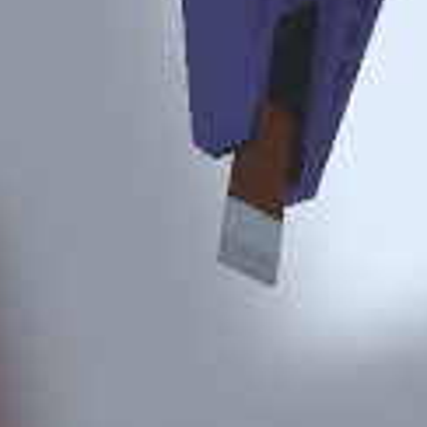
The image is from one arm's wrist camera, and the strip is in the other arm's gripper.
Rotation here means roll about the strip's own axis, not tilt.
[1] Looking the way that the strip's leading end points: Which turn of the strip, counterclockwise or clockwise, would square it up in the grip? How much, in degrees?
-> Counterclockwise, 14°
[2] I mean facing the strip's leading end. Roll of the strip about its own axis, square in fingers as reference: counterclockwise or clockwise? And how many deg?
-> Counterclockwise, 14°
